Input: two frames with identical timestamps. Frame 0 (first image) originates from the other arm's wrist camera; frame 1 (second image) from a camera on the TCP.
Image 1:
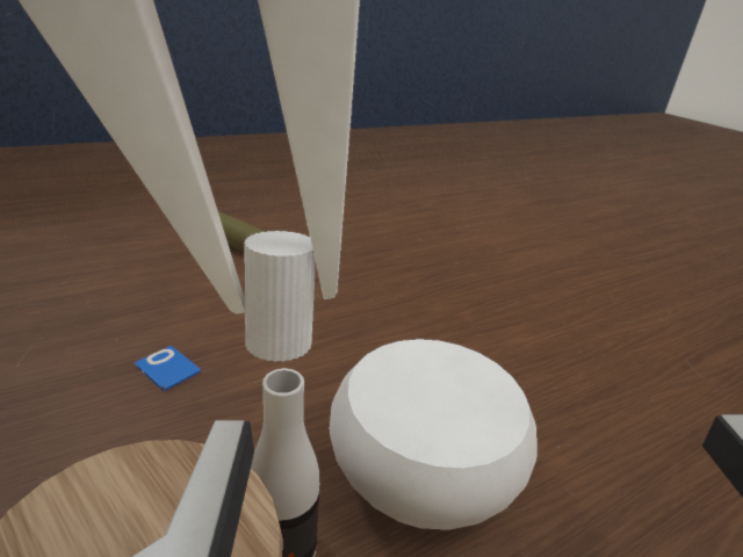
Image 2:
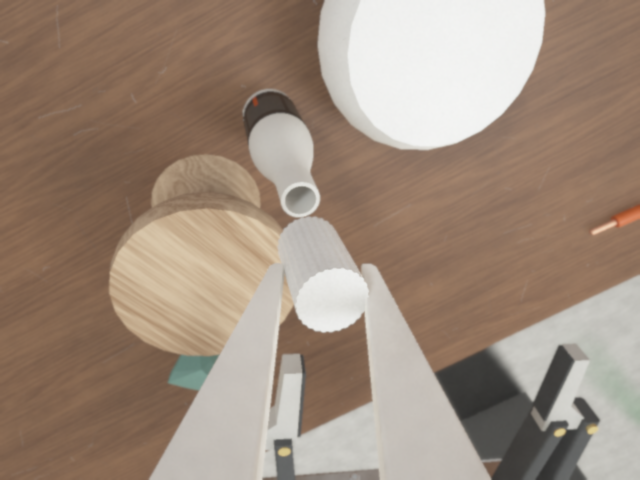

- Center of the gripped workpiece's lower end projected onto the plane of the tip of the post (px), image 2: (297, 214)
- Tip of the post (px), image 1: (283, 381)
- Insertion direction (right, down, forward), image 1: [-0.09, 0.86, 0.50]
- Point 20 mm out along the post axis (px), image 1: (283, 331)
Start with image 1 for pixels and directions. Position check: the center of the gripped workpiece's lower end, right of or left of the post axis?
Left
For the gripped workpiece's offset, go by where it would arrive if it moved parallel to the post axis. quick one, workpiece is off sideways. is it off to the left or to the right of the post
to the left
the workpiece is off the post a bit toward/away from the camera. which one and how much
toward, 5.3 mm
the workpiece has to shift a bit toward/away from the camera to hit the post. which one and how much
away, 5.3 mm
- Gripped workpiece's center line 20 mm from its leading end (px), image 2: (322, 277)
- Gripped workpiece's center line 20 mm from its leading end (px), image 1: (280, 282)
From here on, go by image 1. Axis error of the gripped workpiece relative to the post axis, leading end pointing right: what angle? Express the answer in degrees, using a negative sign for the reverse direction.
-1
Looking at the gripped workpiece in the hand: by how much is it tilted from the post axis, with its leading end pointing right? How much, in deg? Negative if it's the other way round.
-1
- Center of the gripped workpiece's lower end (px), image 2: (308, 244)
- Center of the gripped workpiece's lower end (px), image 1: (278, 343)
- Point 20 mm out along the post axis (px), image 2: (311, 230)
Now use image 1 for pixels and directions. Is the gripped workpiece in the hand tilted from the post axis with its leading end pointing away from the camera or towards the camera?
Towards
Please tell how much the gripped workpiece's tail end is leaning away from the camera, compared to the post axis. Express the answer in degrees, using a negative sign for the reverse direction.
6
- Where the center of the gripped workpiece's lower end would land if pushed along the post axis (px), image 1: (279, 392)
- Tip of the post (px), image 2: (300, 200)
